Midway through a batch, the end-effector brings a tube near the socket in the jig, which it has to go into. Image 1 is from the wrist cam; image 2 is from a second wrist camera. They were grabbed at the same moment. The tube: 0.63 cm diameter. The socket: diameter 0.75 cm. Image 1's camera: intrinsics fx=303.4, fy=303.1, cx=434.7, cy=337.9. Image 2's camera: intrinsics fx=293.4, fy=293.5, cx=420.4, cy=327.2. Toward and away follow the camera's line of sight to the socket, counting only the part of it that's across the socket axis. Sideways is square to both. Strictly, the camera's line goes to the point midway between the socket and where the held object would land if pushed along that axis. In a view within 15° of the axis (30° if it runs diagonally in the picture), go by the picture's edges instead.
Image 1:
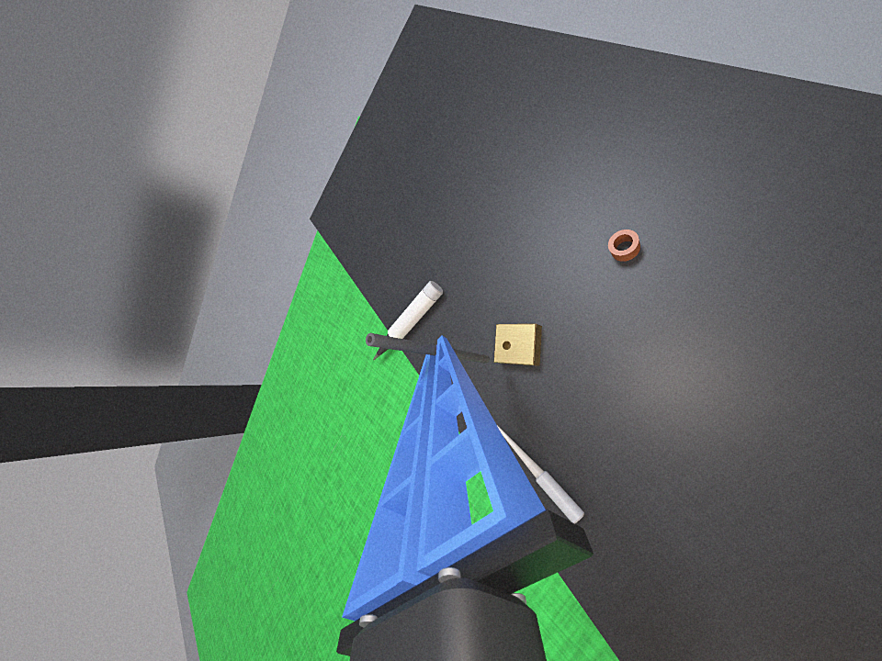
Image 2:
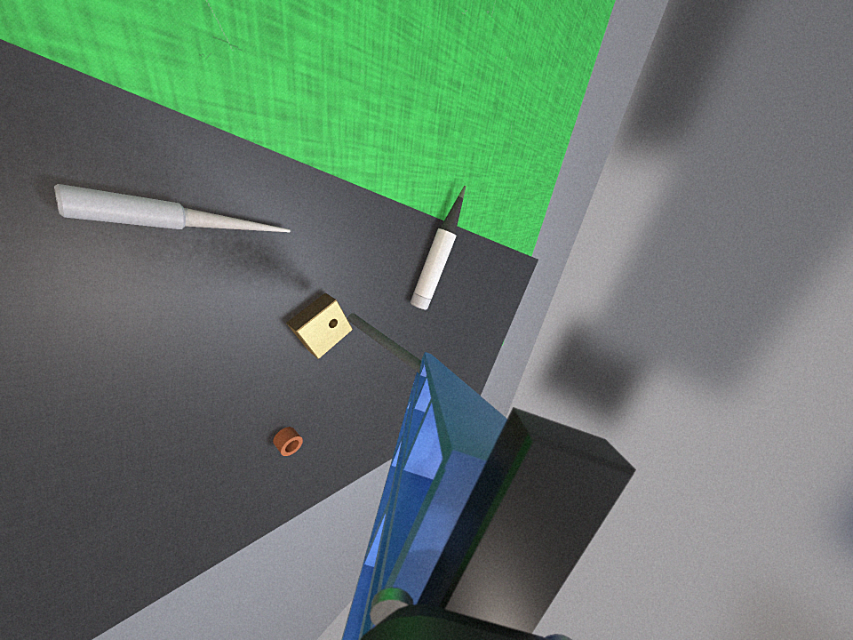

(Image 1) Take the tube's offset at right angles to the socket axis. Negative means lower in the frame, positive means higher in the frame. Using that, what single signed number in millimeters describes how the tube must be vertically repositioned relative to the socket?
+13.4 mm
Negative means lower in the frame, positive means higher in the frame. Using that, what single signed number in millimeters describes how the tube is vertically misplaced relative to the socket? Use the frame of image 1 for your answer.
-13.4 mm
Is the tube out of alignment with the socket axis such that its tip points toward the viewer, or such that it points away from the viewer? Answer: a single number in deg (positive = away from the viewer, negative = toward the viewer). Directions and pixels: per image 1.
1
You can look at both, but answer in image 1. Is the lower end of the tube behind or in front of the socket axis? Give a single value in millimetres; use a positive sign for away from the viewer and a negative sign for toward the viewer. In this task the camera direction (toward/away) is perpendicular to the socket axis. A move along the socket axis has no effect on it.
5.3
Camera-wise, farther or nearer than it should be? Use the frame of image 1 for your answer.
Farther
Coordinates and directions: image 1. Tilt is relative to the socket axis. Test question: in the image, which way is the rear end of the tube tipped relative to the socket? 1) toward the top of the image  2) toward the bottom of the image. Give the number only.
1
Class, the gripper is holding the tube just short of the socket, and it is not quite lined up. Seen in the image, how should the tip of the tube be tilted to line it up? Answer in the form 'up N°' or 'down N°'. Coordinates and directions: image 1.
up 2°
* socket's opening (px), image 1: (506, 345)
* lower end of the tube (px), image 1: (486, 359)
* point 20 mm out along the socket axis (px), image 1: (495, 343)
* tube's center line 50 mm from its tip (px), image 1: (450, 353)
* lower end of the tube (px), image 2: (351, 317)
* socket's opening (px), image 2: (333, 323)
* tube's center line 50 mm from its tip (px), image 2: (404, 355)
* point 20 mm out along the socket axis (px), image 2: (350, 335)
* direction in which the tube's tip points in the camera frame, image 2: [-0.72, -0.45, 0.53]
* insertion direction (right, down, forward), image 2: [-0.73, -0.42, 0.54]
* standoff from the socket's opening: 20.9 mm
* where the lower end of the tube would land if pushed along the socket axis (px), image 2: (333, 305)
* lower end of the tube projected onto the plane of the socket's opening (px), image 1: (498, 360)
